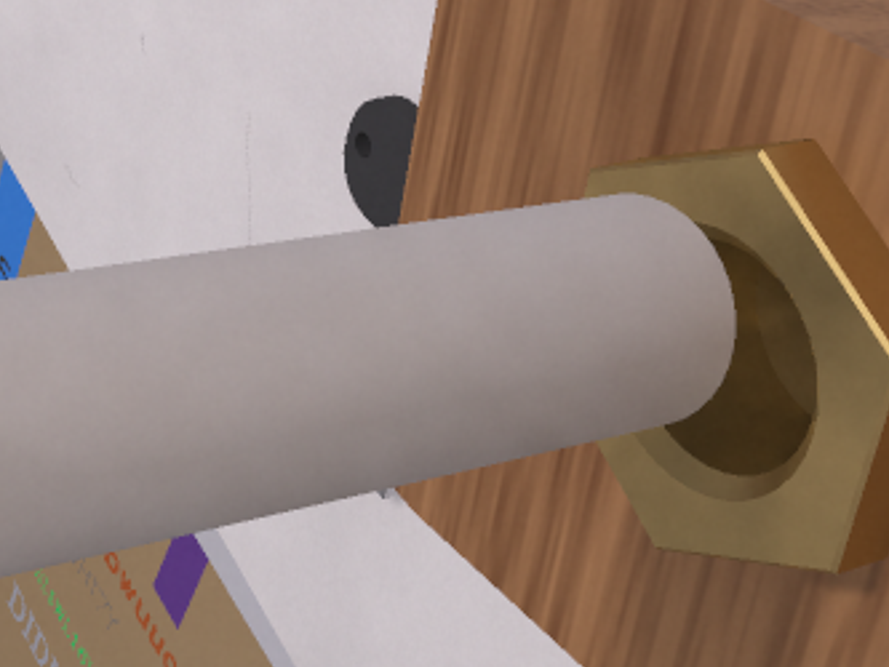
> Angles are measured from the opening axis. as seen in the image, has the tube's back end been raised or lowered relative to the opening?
it's been raised.
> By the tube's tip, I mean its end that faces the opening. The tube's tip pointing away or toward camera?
away
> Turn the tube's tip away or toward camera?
toward
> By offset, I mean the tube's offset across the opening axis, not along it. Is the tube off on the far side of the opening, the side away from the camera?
No
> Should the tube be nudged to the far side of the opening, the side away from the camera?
Yes
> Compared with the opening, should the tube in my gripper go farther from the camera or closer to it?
It should go farther from the camera.
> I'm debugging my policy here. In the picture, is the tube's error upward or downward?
Upward
